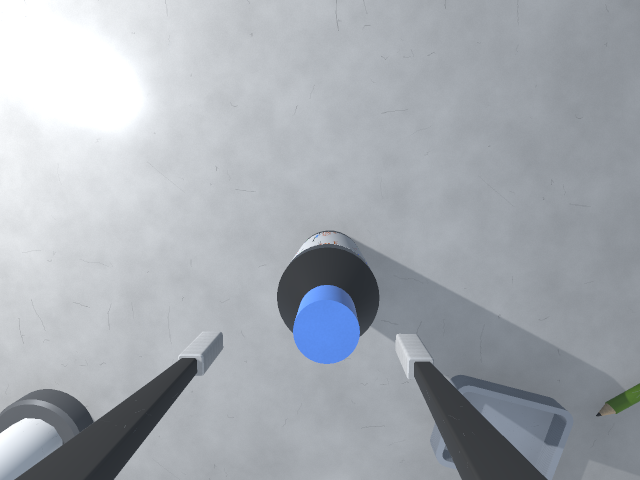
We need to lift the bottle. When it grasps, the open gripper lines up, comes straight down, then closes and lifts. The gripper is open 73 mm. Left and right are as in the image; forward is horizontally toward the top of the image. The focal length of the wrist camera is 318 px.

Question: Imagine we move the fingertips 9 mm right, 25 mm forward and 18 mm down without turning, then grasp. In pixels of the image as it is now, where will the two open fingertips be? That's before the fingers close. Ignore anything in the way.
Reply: (253, 273) and (408, 274)

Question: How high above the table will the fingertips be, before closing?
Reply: 141 mm

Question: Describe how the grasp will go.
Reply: The fingers miss it, and close on air.

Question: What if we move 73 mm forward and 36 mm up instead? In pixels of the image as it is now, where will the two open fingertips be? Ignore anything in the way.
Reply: (172, 152) and (427, 150)

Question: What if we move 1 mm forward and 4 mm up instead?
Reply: (219, 342) and (397, 345)

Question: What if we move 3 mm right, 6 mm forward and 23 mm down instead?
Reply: (245, 308) and (393, 309)

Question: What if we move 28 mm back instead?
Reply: (225, 401) and (393, 404)

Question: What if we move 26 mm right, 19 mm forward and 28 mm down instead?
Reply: (292, 281) and (439, 282)

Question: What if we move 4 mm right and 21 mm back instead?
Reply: (234, 386) and (404, 389)

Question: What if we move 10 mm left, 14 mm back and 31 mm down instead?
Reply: (225, 340) and (363, 342)
